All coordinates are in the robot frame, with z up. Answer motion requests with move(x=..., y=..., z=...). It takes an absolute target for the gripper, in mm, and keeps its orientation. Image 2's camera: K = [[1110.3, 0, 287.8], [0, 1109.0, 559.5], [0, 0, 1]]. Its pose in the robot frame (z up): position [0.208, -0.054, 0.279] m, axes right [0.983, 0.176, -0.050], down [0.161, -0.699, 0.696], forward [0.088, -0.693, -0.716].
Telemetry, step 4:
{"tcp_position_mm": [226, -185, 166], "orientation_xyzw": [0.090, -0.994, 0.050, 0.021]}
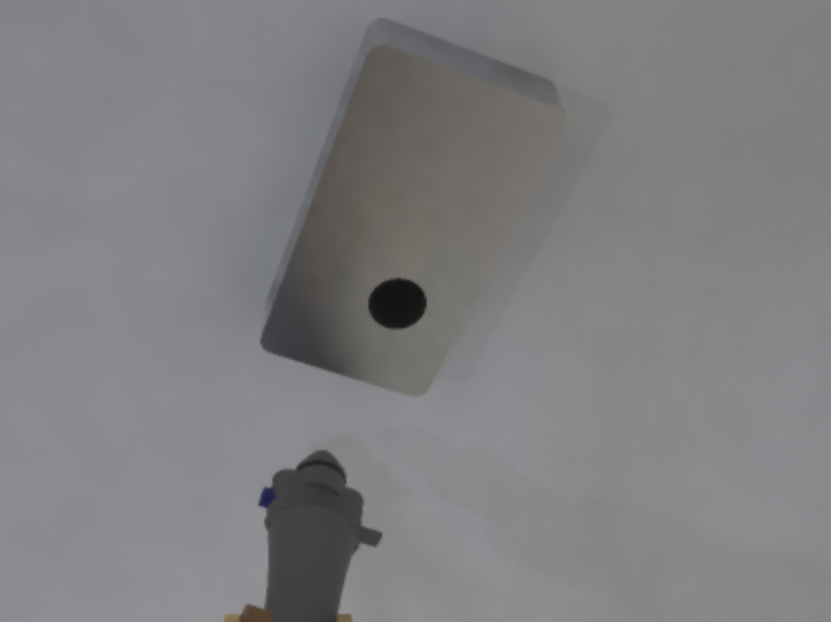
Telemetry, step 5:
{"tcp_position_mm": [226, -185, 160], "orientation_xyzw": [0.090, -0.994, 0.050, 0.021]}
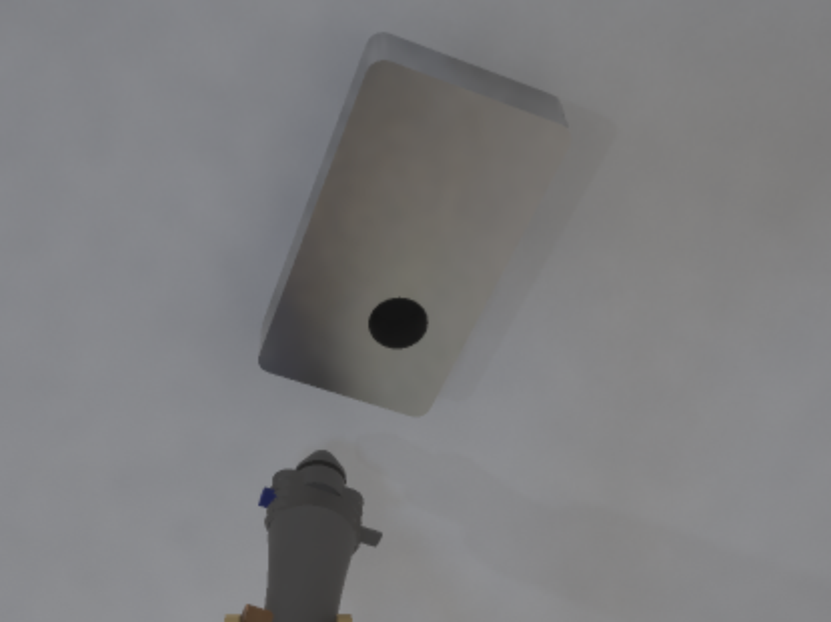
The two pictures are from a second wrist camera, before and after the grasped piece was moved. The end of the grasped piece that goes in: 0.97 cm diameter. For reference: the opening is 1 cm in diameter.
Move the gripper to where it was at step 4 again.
move(x=226, y=-185, z=166)
